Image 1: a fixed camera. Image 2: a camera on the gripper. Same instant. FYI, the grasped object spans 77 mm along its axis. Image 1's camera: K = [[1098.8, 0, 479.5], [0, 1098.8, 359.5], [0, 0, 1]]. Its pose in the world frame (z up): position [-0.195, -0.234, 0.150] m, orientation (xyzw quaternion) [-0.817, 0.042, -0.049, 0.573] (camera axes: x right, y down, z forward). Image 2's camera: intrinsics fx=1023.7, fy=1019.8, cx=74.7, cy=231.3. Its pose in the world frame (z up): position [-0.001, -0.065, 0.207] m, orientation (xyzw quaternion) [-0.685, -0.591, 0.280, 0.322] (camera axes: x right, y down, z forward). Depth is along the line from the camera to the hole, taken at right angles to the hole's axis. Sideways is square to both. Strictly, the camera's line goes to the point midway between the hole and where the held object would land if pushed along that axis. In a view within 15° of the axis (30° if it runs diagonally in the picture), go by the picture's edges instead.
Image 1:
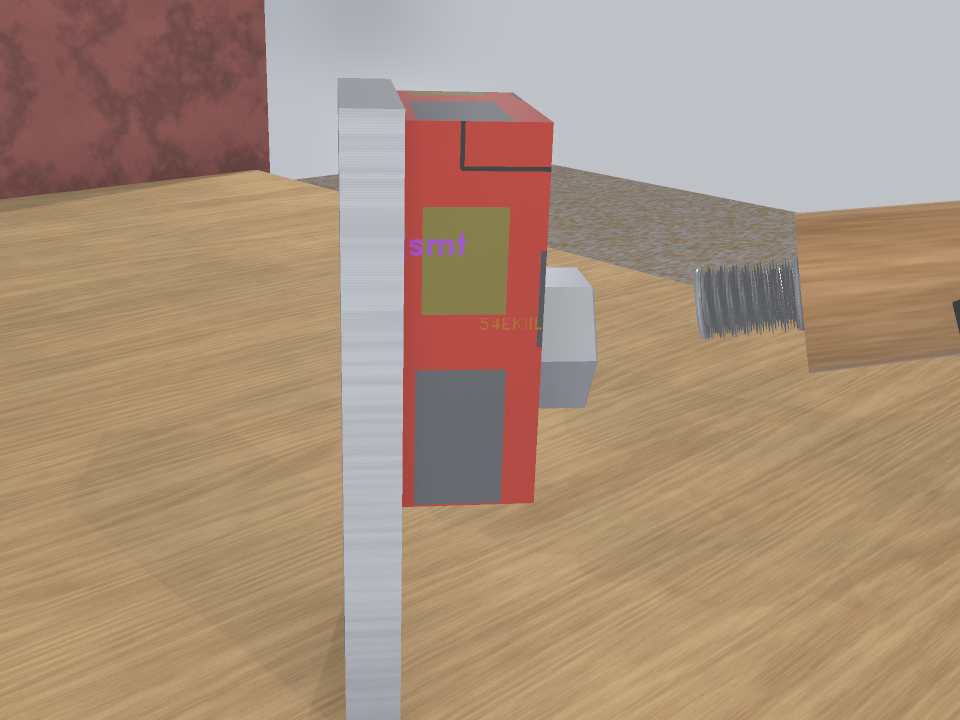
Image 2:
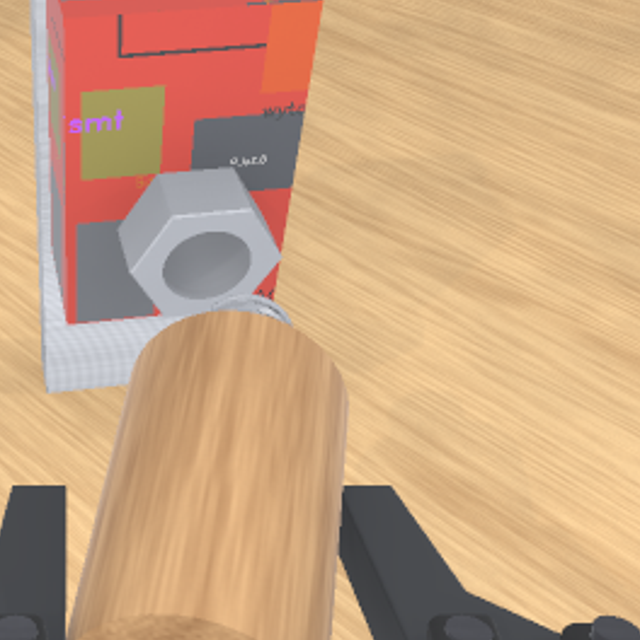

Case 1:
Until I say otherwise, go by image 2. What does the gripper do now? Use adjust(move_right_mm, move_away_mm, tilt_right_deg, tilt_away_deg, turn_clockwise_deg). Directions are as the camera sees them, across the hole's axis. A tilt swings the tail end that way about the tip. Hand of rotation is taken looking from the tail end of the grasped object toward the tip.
adjust(-2.7, 6.4, 16, 20, 0)

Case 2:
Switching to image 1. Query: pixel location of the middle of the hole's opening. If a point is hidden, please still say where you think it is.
(582, 336)

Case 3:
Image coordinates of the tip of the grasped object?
(698, 303)

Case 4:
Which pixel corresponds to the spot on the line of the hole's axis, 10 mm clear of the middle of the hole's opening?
(628, 336)

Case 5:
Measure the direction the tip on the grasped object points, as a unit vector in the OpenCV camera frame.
[-0.95, 0.09, 0.30]

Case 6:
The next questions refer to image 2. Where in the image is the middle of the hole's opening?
(207, 266)

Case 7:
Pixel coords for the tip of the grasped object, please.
(248, 331)

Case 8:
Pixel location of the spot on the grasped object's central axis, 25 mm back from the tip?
(233, 419)

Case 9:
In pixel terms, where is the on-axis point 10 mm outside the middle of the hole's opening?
(220, 301)

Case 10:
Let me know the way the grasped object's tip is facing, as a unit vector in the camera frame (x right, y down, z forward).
[0.23, -0.44, 0.87]

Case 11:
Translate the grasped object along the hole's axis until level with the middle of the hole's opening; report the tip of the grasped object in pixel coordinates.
(211, 238)

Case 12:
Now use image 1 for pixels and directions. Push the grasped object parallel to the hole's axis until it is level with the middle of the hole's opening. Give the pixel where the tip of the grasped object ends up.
(583, 304)

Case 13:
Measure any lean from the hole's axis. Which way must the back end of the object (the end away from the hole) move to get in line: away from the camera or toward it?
Away from the camera

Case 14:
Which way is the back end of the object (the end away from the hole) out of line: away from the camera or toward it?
Toward it
